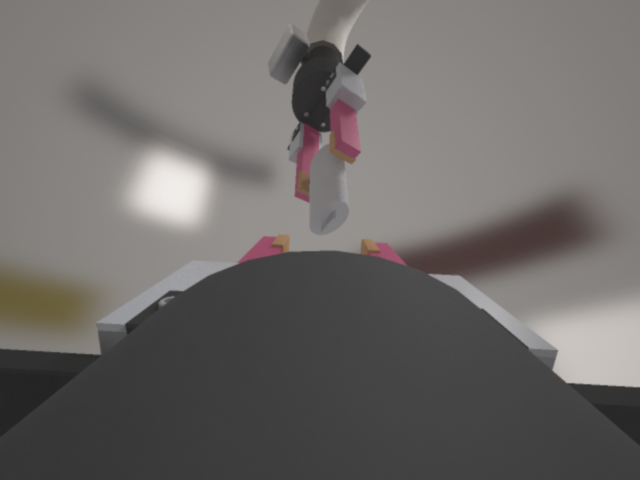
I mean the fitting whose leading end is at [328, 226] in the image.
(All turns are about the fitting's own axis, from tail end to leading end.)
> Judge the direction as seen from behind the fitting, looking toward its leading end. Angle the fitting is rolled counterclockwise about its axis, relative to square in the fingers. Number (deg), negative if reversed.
-10
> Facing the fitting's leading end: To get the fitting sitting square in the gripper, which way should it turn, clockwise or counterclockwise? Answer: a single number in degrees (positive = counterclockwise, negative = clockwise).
-10
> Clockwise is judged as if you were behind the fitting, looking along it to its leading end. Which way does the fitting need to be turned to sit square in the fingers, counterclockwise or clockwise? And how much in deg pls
counterclockwise, 10°
